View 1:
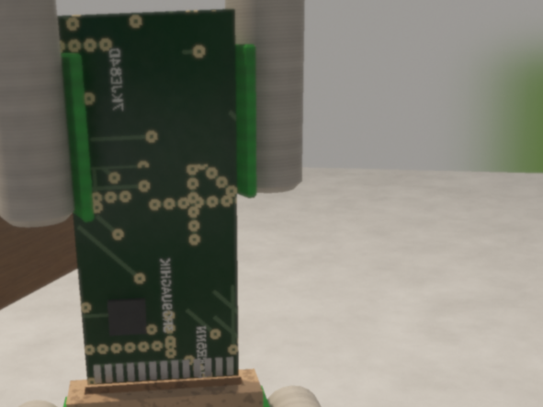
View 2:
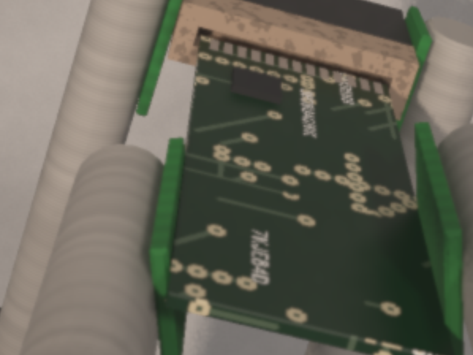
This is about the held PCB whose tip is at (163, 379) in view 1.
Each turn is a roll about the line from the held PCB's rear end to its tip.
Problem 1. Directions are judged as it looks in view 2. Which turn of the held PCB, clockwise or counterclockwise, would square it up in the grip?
Counterclockwise

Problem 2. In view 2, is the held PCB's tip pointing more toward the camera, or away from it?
Away

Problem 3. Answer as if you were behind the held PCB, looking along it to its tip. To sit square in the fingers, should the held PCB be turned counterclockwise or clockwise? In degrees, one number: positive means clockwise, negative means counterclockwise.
-19.7

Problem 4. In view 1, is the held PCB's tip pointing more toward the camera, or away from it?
Away
